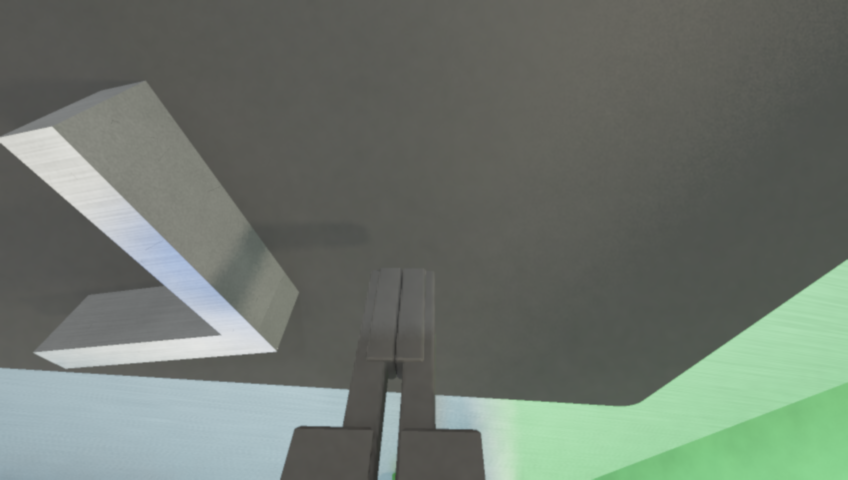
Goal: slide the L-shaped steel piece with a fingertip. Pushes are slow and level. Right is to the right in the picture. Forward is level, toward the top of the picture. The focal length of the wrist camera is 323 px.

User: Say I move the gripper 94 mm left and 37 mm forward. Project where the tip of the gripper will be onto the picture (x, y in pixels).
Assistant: [96, 198]

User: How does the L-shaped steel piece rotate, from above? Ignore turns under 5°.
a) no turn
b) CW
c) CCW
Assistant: c

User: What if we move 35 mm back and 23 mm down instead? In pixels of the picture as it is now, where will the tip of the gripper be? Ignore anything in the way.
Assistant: [409, 289]
